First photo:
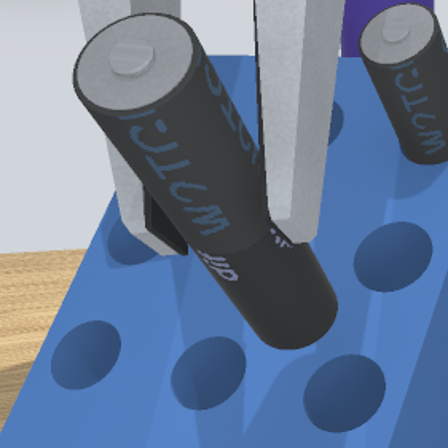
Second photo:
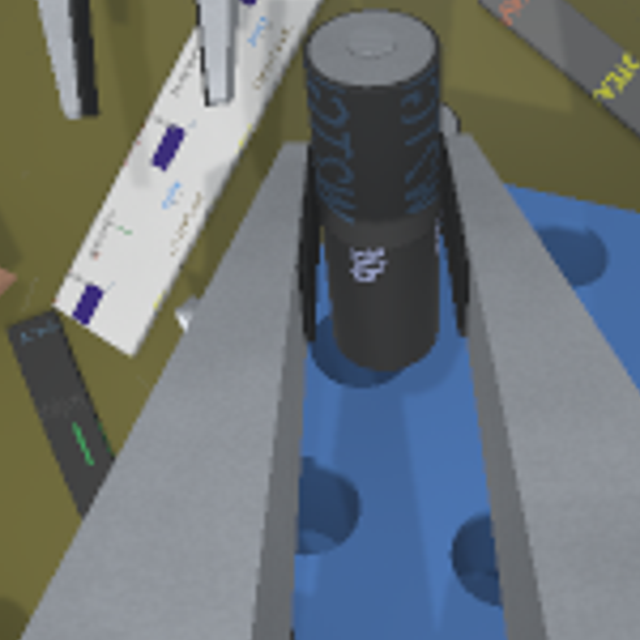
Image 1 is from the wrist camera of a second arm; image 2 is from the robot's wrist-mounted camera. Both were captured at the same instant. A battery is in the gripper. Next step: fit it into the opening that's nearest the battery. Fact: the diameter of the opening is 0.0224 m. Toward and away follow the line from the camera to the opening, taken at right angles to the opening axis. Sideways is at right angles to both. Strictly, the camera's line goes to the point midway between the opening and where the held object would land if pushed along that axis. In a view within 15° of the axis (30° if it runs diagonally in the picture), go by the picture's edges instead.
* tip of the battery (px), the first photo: (295, 311)
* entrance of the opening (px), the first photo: (344, 392)
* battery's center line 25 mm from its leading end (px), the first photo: (251, 244)
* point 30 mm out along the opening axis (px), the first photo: (288, 327)
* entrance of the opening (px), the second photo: (360, 345)
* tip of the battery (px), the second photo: (385, 329)
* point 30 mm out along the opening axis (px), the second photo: (369, 261)
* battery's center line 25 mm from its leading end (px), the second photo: (382, 246)
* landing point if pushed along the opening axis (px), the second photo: (377, 385)
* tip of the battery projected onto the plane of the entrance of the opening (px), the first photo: (332, 358)
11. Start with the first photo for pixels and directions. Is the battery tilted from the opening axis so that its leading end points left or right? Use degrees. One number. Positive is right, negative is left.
-4
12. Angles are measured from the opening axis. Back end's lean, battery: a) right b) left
a
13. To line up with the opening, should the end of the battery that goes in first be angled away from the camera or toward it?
toward
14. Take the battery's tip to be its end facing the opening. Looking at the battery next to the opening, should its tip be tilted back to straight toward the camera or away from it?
Its tip should be tilted back toward the camera.
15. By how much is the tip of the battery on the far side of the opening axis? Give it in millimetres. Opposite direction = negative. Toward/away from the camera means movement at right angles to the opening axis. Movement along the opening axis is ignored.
+10.6
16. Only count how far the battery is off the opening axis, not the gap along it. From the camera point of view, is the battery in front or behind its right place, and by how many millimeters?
Behind, 10.6 mm
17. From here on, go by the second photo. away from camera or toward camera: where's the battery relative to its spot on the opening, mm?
toward camera, 10.0 mm
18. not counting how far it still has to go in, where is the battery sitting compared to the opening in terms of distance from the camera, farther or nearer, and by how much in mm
nearer, 10.0 mm
